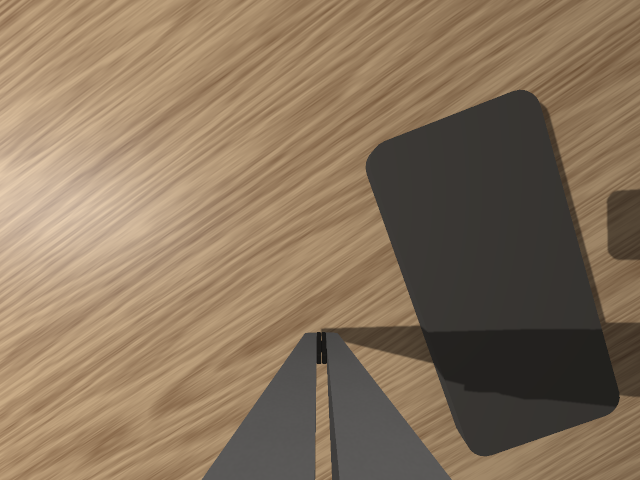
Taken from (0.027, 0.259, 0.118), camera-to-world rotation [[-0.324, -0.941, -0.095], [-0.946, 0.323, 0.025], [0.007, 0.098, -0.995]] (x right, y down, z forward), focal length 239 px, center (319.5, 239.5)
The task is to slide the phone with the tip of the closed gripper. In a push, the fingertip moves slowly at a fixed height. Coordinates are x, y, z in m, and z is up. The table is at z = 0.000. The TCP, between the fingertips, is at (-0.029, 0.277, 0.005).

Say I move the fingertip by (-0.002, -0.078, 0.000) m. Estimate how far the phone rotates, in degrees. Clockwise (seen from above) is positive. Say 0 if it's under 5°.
0
